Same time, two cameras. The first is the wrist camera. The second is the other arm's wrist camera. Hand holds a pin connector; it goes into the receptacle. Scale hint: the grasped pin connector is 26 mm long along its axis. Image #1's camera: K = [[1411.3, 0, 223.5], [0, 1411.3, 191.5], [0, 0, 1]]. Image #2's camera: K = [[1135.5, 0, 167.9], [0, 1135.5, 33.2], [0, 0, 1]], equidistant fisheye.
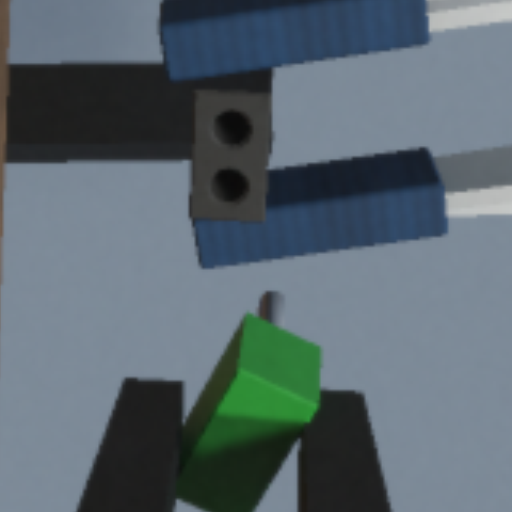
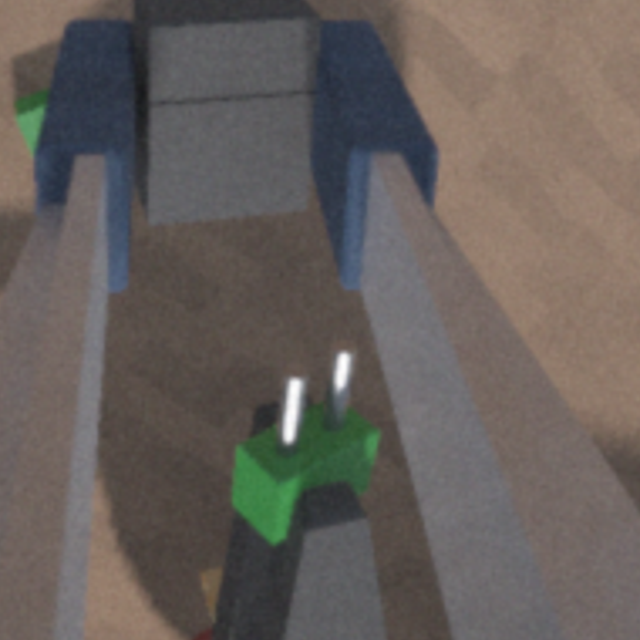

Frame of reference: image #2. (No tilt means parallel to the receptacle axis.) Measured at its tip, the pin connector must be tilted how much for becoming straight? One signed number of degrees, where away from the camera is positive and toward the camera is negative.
+2°
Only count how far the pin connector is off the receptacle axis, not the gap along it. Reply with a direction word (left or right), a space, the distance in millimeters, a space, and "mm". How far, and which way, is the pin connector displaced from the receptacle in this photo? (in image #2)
right 13.6 mm
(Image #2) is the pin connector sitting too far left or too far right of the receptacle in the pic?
too far right
